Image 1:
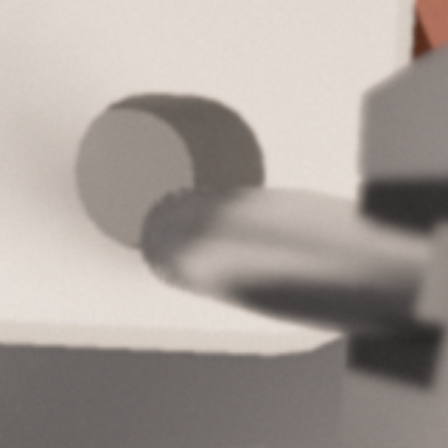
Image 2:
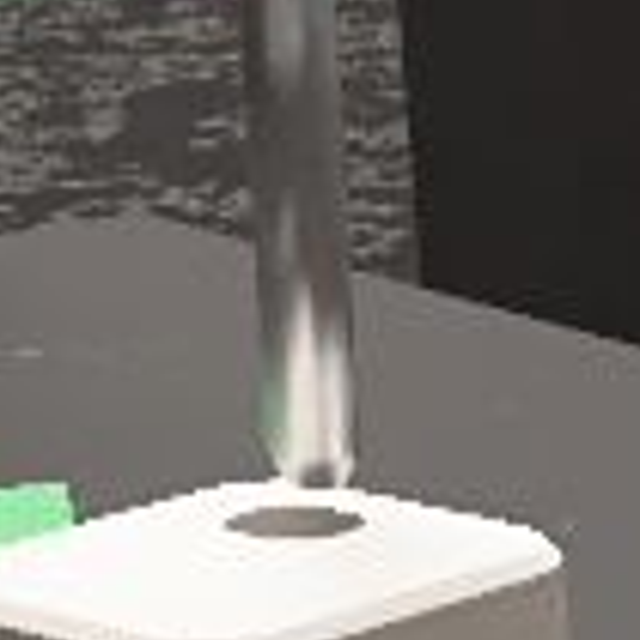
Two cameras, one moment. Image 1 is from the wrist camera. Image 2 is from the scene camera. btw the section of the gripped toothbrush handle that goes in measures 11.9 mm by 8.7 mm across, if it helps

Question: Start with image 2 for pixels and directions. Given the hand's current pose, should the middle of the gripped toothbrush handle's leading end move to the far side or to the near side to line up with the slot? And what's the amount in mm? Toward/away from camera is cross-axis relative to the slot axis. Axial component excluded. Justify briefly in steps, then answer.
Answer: Leading end at (315, 482), slot at (293, 522)
Gap along the axis ≈ 3.0 mm
Pushed straight in, it lands at (317, 508)
Its miss has a component of 12.7 px to the far side
Scale that way ≈ 2.24 px/mm
Offset = 12.7 / 2.24 = 5.7 mm
So: 5.7 mm to the near side
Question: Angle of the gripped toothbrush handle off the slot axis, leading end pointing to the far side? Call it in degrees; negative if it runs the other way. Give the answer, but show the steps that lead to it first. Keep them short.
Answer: If it were straight, the gripped toothbrush handle would be seen about 76° from end-on
It's seen about 74° from end-on
Its rear end leans 76 - 74 = 2° to the near side, so its leading end points to the far side
So: 2
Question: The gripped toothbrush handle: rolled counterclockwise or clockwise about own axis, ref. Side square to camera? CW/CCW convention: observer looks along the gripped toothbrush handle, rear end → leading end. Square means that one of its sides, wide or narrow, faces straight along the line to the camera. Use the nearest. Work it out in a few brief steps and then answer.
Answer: Across its leading end, its midline runs from (295, 486) to (334, 479)
Square to the camera, that would run from (291, 483) to (338, 482)
So it's rolled about 32° counterclockwise
So: Counterclockwise
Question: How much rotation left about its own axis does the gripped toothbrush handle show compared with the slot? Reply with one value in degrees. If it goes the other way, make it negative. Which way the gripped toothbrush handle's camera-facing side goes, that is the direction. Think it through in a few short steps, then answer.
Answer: Across its leading end, its midline runs from (295, 486) to (334, 479)
Matched to the slot, that would run from (297, 487) to (332, 478)
So it's rolled about 9° left
So: 9
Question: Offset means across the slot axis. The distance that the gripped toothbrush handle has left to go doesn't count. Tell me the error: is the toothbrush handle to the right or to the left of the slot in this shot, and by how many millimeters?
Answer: To the right, 2.8 millimeters
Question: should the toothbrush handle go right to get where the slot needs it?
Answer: no
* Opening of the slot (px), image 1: (171, 173)
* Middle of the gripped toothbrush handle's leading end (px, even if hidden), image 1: (201, 242)
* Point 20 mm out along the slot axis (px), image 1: (214, 170)
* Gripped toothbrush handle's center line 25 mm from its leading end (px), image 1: (249, 250)
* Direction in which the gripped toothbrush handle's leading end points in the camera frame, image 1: [-0.12, -0.16, 0.98]
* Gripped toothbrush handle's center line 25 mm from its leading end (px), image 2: (302, 266)
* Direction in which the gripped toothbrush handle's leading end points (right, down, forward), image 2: [-0.02, 0.92, 0.40]
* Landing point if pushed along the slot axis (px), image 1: (195, 242)
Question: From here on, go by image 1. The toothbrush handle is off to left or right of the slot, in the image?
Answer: Right
